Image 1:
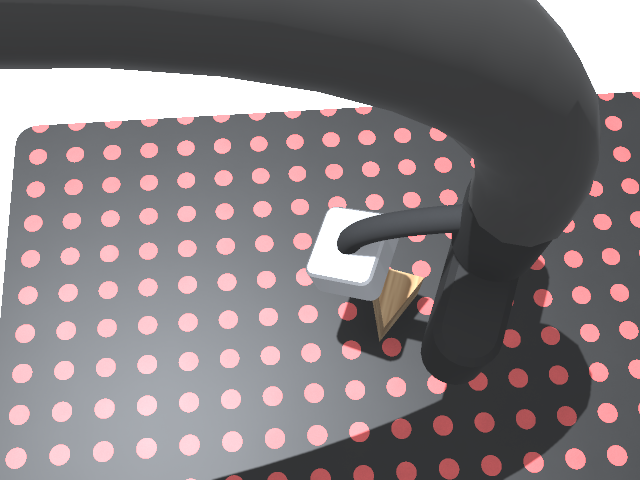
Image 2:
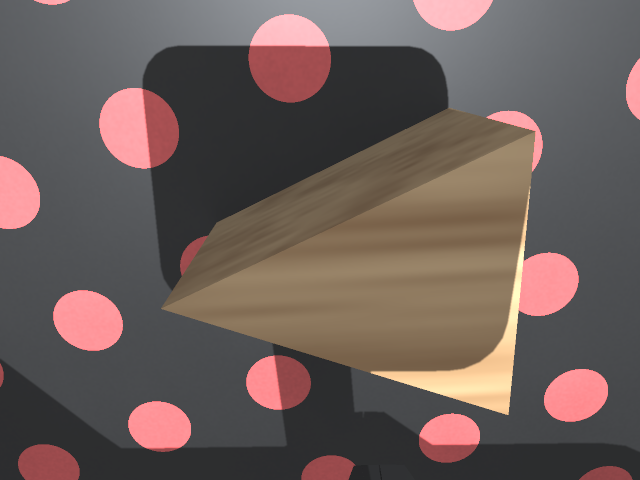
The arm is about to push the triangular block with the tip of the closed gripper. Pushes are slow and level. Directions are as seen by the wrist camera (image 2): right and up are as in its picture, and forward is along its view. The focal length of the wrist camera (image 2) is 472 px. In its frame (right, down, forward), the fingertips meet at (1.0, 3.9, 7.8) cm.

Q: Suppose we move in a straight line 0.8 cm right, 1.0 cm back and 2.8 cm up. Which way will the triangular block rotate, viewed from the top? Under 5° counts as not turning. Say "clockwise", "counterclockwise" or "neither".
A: counterclockwise
